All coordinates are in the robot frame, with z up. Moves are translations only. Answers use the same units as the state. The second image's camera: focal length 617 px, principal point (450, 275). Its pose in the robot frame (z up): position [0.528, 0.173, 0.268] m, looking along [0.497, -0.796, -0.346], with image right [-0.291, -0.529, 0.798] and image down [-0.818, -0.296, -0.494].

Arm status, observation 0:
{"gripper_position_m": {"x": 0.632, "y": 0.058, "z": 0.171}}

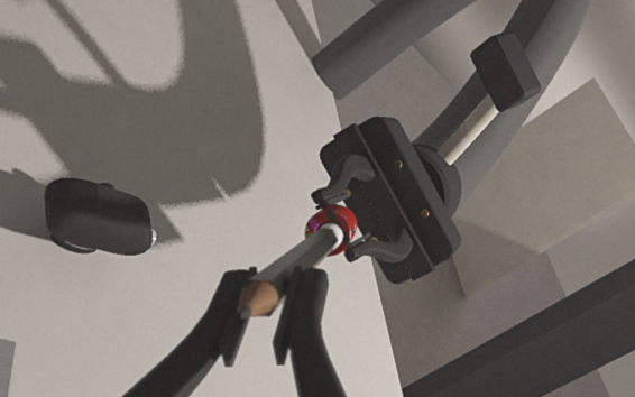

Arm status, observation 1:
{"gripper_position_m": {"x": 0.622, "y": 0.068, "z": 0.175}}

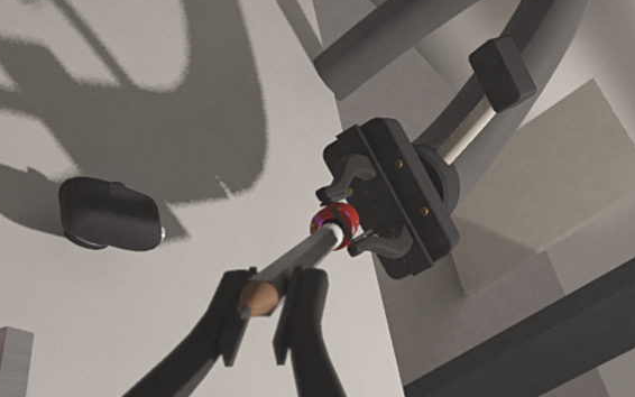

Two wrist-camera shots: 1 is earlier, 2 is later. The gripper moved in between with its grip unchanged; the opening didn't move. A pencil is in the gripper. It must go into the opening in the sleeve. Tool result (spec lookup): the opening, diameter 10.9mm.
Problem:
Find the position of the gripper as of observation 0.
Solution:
{"x": 0.632, "y": 0.058, "z": 0.171}

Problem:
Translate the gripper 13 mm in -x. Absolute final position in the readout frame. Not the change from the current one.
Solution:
{"x": 0.609, "y": 0.068, "z": 0.175}
